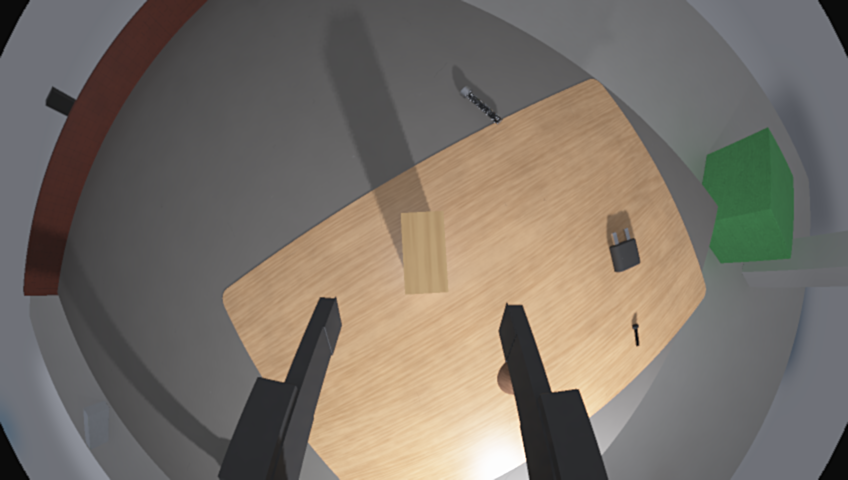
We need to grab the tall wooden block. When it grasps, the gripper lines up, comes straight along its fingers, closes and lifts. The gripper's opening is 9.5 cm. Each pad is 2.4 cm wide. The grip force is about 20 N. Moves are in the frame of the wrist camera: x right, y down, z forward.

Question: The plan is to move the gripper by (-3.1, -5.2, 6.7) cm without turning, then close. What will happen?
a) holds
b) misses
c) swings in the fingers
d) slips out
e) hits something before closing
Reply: e

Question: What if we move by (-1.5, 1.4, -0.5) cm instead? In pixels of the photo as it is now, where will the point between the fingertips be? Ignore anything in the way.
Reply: (393, 342)

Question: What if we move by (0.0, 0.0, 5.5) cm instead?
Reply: (421, 297)
